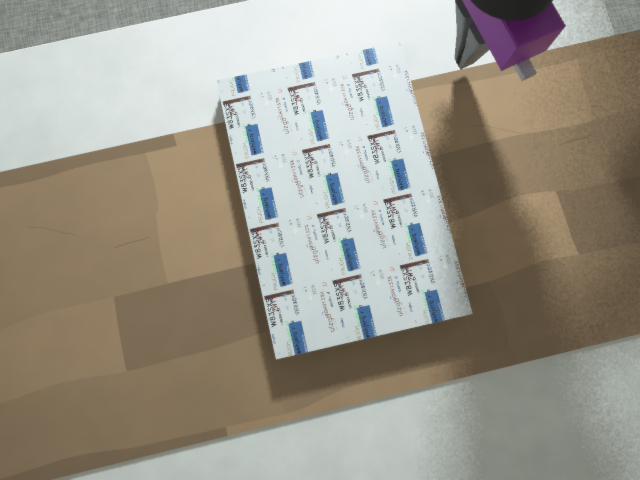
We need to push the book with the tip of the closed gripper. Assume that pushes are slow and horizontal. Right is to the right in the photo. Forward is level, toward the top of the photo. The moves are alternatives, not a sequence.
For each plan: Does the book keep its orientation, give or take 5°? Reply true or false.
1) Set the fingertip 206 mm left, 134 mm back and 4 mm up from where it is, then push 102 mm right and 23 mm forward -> true
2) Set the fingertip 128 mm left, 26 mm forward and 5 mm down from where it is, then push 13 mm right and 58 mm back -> true
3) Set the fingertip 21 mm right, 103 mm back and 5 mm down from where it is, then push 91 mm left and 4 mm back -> true
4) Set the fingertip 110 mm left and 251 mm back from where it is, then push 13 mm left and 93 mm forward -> false
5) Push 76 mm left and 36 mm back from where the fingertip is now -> false
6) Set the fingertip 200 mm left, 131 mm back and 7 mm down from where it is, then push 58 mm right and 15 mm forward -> true
